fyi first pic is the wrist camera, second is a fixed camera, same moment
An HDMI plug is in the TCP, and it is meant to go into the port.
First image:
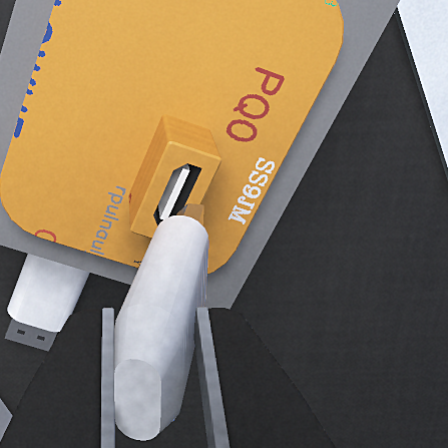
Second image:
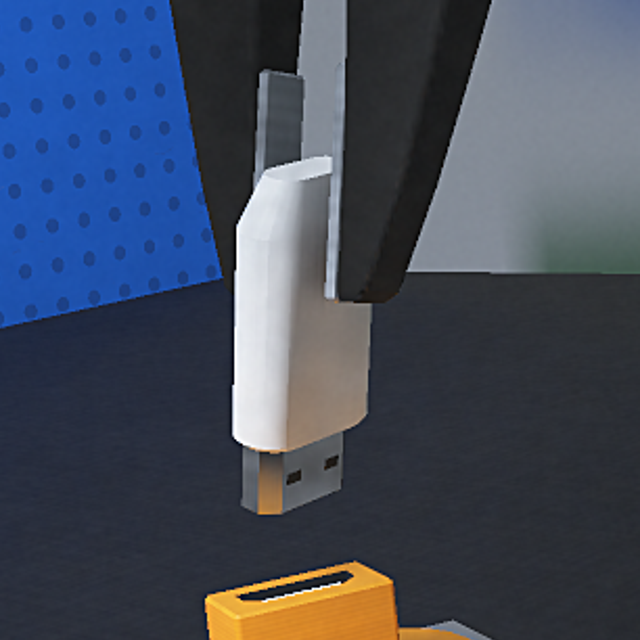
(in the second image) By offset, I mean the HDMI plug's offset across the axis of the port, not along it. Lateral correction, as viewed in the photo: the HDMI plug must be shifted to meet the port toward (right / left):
Left

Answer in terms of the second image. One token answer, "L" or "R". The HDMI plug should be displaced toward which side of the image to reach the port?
L

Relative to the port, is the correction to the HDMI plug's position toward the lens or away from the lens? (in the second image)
Toward the lens

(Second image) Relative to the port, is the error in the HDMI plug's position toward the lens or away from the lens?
Away from the lens

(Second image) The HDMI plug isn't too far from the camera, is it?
Yes, it is.

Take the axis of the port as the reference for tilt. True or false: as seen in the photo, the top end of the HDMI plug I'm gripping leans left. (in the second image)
False

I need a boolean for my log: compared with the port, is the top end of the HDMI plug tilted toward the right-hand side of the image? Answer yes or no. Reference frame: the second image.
yes

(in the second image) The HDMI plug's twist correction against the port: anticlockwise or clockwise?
The twist correction is clockwise.

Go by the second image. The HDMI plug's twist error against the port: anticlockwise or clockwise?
The twist error is anticlockwise.

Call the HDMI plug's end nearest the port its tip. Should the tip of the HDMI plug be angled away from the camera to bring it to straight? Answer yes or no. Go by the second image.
no

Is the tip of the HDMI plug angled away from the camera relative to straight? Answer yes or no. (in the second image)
yes

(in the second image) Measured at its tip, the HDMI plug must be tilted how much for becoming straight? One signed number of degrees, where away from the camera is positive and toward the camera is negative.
-13°
